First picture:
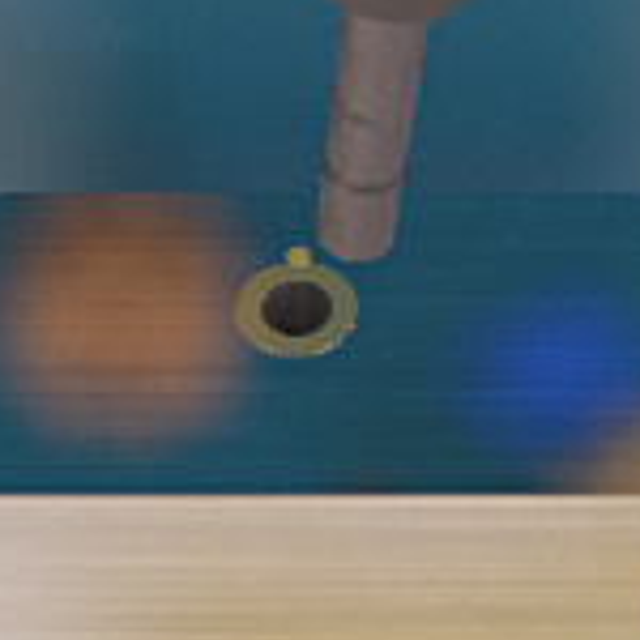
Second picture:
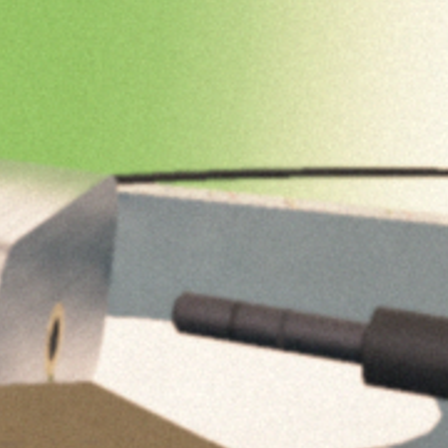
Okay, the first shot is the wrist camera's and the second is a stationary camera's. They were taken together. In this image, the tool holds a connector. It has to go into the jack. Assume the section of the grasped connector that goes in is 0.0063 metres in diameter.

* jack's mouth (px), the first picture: [296, 308]
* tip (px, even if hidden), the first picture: [353, 239]
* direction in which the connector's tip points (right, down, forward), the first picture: [-0.12, 0.65, 0.75]
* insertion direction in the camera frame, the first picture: [0.00, 0.66, 0.75]
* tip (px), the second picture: [176, 311]
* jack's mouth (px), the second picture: [53, 339]
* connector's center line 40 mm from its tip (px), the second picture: [439, 357]
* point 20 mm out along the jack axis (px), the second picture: [183, 360]
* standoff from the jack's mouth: 19.1 mm
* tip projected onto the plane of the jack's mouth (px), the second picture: [50, 292]
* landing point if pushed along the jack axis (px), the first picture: [359, 381]
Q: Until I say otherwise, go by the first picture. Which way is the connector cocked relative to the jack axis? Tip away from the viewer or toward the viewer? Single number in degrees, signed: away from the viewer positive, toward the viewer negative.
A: 1
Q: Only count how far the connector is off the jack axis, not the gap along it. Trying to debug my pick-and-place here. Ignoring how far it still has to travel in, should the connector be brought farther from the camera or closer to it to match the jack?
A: Farther
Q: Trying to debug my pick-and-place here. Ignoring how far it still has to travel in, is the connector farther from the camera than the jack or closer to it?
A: Closer
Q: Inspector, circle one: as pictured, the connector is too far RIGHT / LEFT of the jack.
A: Right
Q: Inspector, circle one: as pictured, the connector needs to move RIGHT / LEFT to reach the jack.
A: Left
